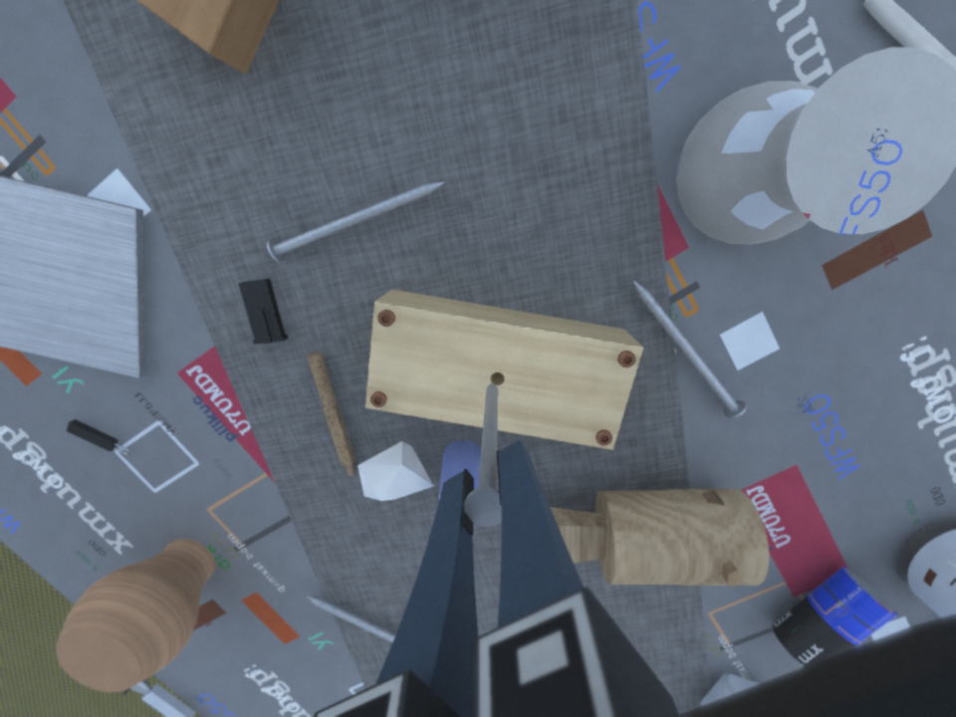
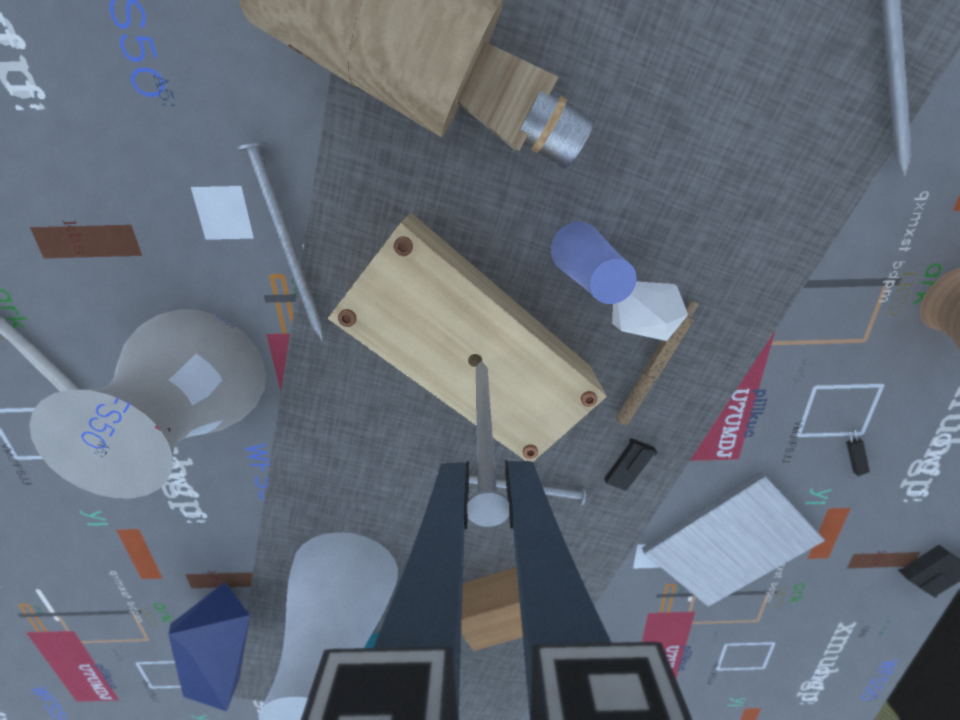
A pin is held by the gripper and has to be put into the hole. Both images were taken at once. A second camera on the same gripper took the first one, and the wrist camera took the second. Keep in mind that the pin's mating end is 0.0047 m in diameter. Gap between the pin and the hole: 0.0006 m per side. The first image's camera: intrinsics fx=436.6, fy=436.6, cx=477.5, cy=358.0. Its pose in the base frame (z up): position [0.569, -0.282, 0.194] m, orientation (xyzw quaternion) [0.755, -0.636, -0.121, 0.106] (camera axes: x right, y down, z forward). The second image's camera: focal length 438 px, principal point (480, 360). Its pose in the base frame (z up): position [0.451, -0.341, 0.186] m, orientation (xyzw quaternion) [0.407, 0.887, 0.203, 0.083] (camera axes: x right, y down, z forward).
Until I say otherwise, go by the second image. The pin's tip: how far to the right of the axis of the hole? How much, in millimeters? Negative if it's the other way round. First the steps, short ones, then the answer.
Tip at (481, 361), hole at (475, 360)
Gap along the axis ≈ 1.4 mm
Pushed straight in, it lands at (481, 360)
Its miss has a component of 5.9 px to the right
Scale that way ≈ 2.53 px/mm
Offset = 5.9 / 2.53 = 2.3 mm
Final answer: 2.3
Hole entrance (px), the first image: (497, 378)
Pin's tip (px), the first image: (492, 383)
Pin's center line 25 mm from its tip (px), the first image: (491, 409)
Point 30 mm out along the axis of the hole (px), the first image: (496, 410)
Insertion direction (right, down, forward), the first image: [0.05, -0.31, 0.95]
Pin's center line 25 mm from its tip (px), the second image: (482, 393)
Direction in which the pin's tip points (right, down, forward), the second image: [-0.02, -0.43, 0.90]
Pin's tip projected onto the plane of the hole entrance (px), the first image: (492, 381)
